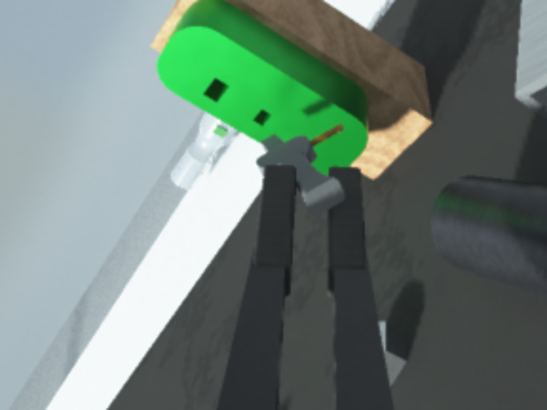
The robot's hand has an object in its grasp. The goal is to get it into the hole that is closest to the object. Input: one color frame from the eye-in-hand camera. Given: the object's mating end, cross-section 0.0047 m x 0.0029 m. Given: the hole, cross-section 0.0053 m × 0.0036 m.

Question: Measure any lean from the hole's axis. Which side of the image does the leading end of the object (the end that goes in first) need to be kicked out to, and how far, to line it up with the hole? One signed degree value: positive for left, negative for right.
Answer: -10°
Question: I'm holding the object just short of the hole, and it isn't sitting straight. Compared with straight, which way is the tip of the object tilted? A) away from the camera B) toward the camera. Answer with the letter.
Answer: A
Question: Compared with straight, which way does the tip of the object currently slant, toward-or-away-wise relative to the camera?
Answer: Away from the camera
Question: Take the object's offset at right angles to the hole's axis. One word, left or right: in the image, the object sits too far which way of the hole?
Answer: right
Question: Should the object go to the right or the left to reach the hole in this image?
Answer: The left
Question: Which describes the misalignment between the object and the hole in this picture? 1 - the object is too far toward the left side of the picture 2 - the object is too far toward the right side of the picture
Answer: 2
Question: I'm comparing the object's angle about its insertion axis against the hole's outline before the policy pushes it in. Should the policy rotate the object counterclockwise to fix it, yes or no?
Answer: Yes.
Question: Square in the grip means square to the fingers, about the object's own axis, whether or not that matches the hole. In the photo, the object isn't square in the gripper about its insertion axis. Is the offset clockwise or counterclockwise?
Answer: Counterclockwise
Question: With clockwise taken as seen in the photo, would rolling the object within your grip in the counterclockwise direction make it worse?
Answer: Yes
